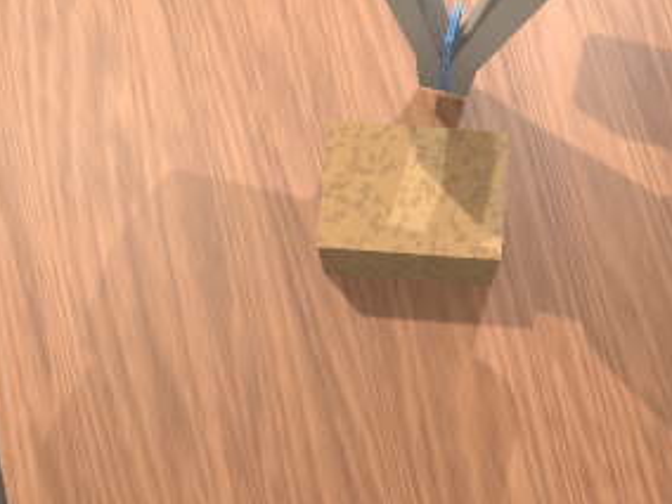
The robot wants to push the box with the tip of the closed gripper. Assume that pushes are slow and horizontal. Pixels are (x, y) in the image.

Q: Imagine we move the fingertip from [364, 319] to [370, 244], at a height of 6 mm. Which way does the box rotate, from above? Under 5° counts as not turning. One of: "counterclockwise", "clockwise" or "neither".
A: clockwise
